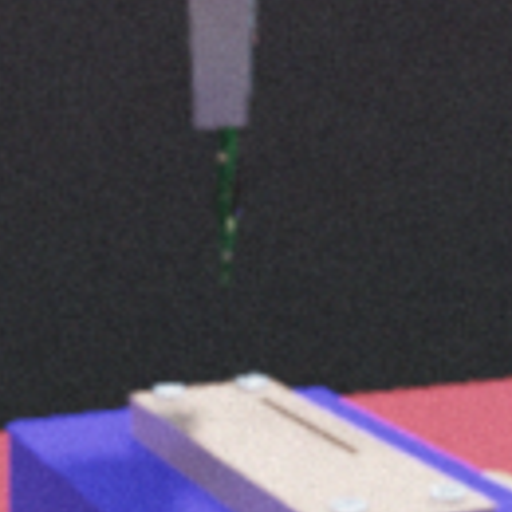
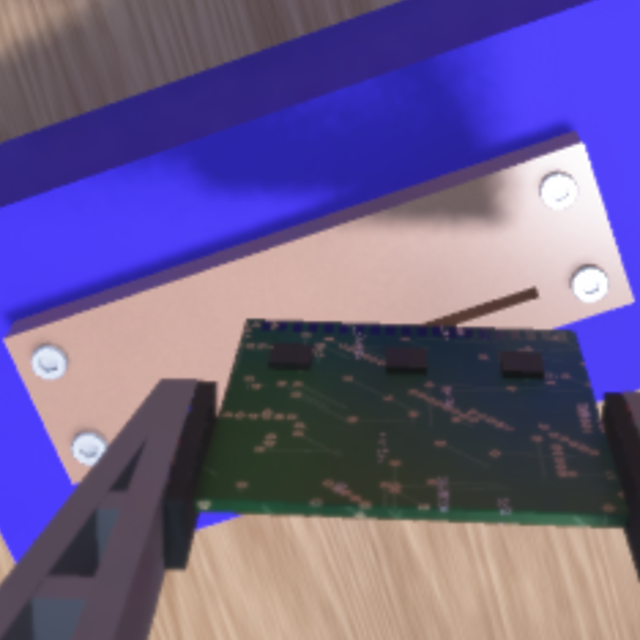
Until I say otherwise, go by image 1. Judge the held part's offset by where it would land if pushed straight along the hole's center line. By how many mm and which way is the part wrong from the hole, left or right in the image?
12.9 mm left
